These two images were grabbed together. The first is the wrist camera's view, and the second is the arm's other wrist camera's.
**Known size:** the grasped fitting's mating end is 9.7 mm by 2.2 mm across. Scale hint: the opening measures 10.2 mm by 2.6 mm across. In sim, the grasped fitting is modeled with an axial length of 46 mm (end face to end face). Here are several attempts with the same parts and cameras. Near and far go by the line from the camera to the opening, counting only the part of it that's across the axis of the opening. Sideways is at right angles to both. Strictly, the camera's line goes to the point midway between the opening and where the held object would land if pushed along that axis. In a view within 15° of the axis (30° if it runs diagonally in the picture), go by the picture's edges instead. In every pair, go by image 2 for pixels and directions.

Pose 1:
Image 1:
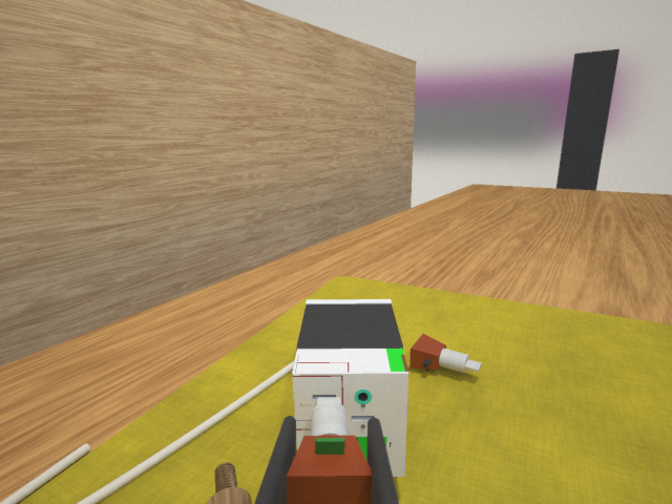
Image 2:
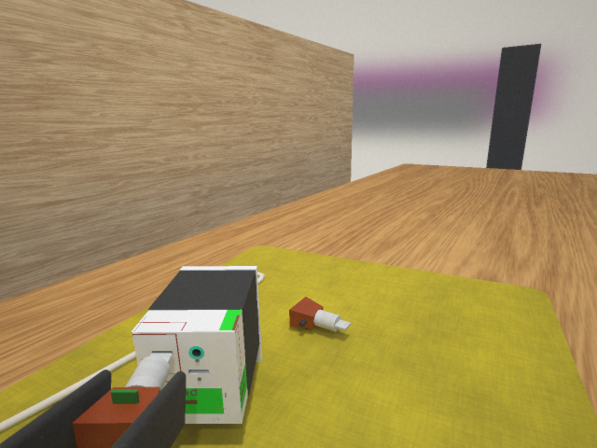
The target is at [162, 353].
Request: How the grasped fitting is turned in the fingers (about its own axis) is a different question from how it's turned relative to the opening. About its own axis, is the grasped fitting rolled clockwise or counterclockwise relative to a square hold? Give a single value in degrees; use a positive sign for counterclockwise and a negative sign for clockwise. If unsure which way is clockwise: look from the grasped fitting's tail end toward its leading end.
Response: 0
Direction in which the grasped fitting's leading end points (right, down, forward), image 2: [-0.03, -0.28, 0.96]

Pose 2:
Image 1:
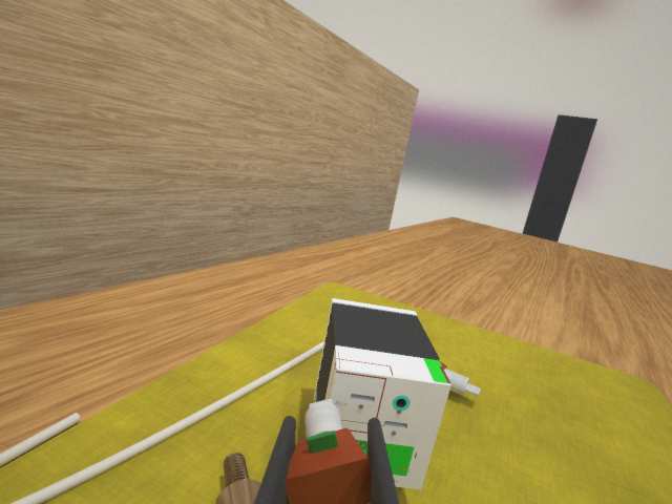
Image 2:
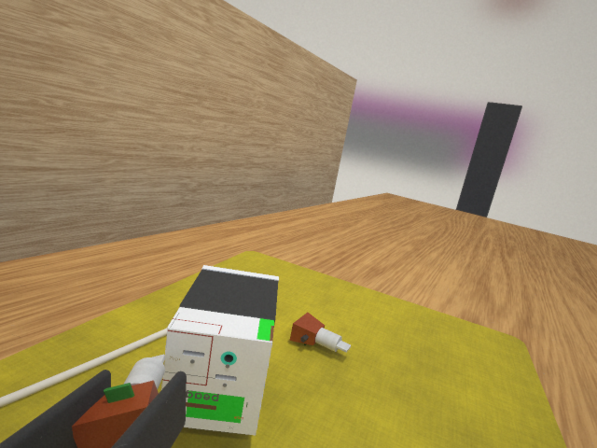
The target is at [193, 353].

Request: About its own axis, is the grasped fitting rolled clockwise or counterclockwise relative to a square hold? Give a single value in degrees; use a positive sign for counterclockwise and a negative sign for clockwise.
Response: 13
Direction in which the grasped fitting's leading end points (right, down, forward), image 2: [-0.12, -0.20, 0.97]

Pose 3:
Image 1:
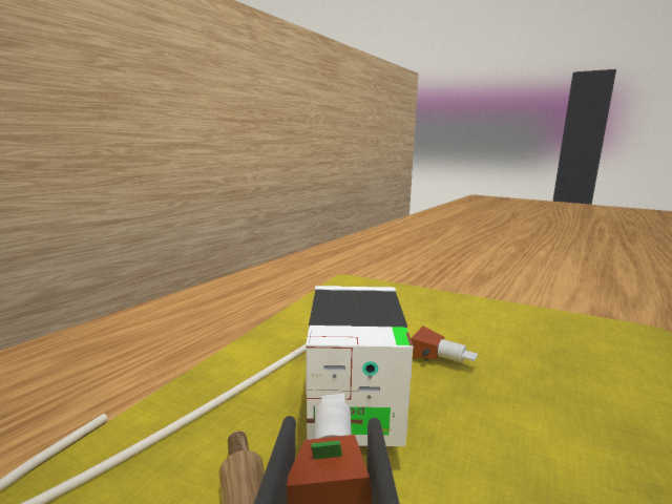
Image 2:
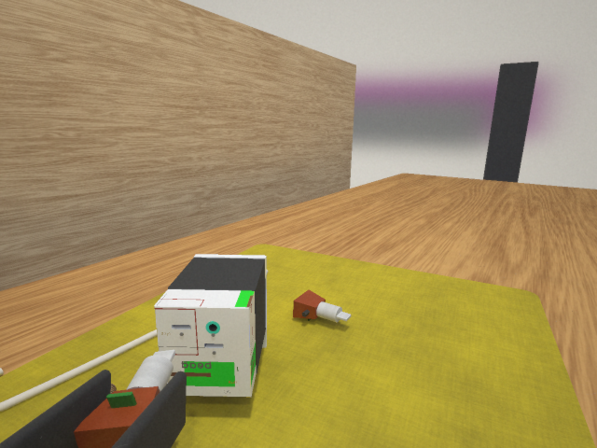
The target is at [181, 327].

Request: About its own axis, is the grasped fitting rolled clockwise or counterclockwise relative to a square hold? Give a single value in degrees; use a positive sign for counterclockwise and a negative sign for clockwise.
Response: 9
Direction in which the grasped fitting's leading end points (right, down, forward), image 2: [0.00, -0.34, 0.94]

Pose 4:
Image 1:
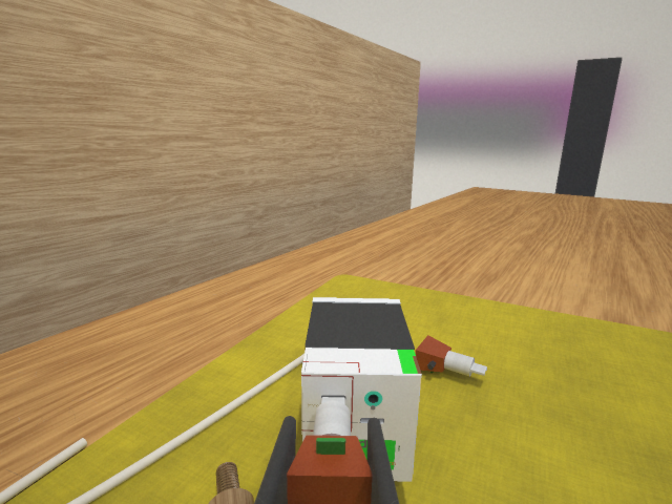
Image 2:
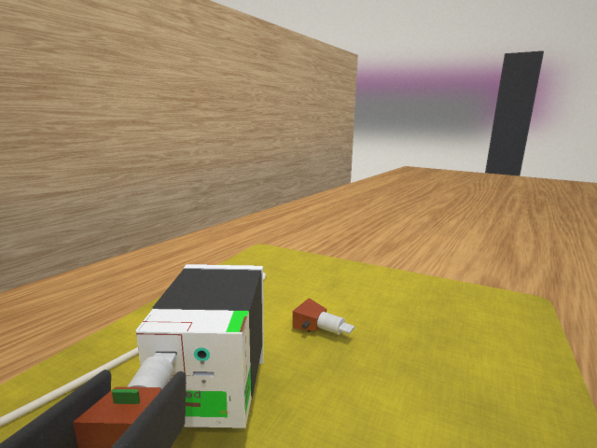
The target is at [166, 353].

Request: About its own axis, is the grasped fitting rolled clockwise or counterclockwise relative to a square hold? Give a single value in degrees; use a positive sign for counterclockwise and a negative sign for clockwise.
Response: 0
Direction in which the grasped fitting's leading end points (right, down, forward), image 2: [0.01, -0.28, 0.96]

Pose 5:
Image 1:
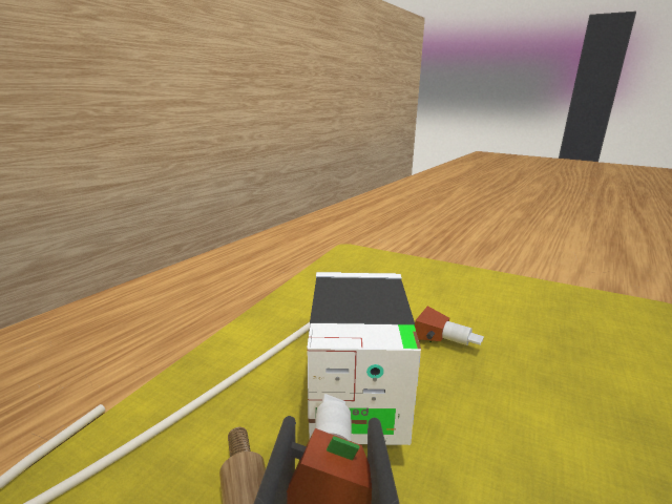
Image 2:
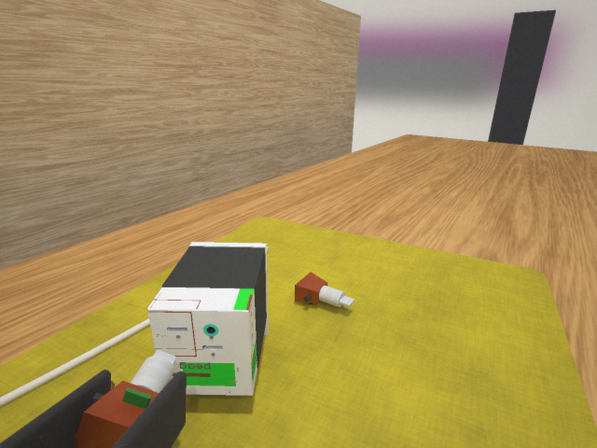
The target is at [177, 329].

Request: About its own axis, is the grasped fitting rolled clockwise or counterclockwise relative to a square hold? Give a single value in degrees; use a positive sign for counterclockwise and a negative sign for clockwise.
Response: -23
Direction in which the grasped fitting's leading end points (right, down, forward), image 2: [0.01, -0.28, 0.96]
